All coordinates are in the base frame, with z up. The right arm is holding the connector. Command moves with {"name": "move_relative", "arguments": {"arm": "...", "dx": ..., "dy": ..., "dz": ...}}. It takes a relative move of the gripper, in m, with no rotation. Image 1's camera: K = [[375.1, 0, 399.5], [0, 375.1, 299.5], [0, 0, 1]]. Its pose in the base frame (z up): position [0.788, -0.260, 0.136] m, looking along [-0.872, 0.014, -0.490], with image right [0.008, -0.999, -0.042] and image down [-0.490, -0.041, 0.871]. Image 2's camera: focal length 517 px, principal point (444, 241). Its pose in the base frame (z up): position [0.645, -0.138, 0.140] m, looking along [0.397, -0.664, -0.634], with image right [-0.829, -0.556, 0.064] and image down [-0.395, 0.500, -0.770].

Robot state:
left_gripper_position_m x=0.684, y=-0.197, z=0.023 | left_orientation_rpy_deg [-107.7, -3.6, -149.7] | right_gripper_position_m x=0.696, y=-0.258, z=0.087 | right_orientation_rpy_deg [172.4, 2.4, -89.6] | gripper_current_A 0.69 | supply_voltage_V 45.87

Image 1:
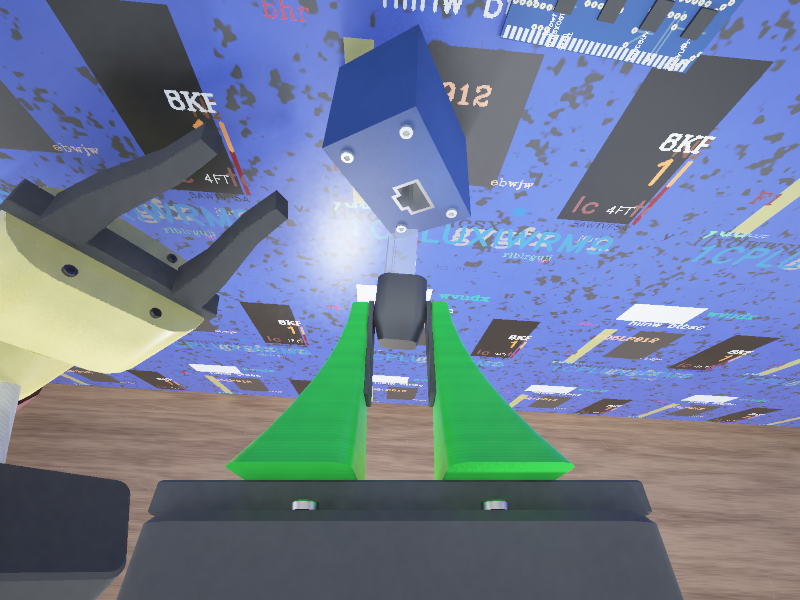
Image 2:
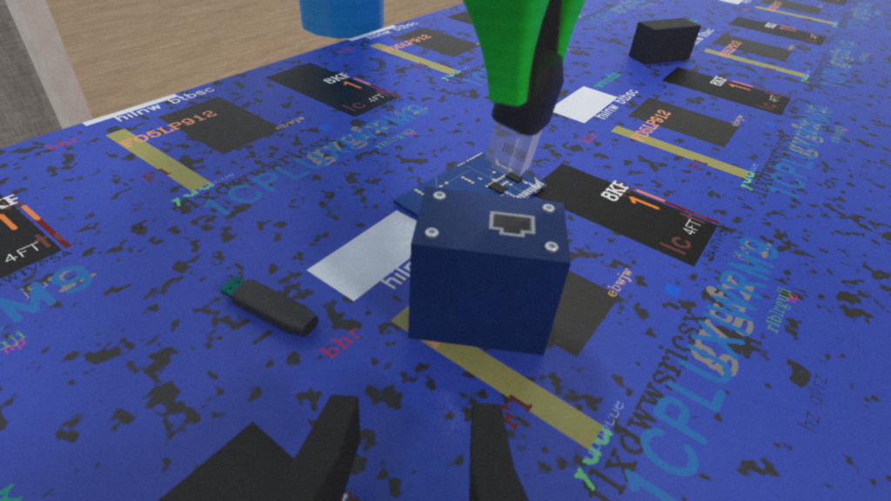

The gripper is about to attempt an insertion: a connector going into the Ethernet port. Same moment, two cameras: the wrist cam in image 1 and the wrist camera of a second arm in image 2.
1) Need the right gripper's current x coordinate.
0.696 m

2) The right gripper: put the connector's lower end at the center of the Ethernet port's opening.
{"name": "move_relative", "arguments": {"arm": "right", "dx": -0.004, "dy": -0.002, "dz": -0.021}}

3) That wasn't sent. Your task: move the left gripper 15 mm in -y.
{"name": "move_relative", "arguments": {"arm": "left", "dx": 0.000, "dy": -0.015, "dz": 0.000}}
